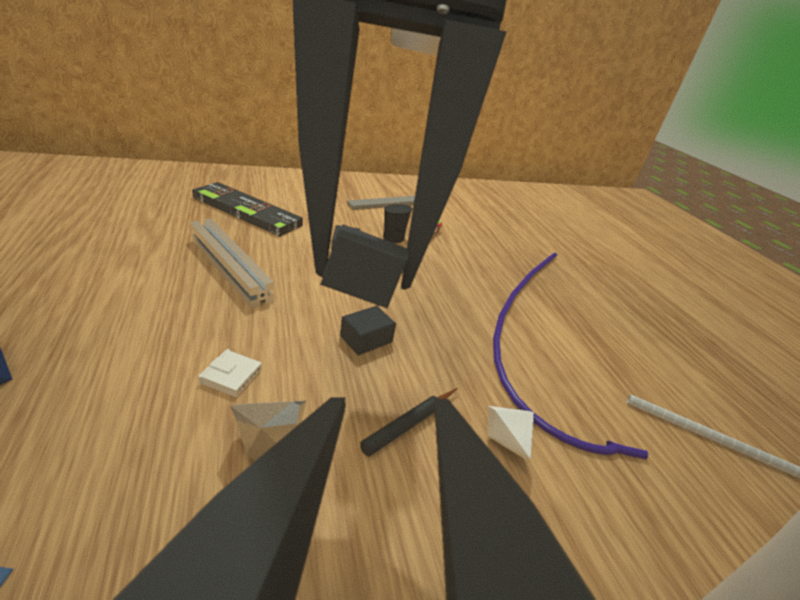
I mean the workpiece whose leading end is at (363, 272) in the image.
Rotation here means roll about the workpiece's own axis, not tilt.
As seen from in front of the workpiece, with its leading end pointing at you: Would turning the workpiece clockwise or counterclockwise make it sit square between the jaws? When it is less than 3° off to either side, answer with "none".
counterclockwise
